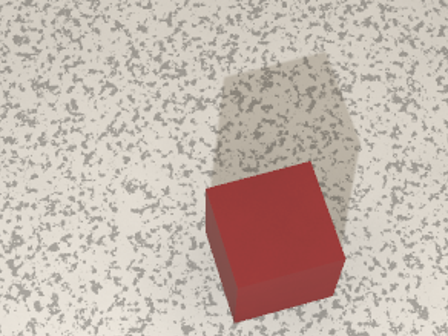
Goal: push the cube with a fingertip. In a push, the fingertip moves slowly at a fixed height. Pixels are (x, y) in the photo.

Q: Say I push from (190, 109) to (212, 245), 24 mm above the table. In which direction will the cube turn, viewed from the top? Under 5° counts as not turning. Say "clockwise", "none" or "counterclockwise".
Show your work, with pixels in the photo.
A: In the photo, it goes mostly down.
The center of mass is at (271, 244). Projected to the push's height, it's at (272, 237).
The push's line passes left of the center of mass.
Pushing down, left of the center of mass, turns it counterclockwise.
Answer: counterclockwise
